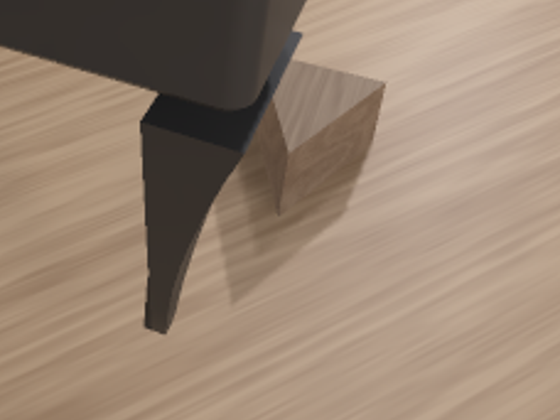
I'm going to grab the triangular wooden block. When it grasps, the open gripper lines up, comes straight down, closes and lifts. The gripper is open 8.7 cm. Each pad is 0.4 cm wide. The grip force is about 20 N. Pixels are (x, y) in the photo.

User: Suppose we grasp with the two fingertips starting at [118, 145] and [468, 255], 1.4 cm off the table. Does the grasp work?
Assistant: No.
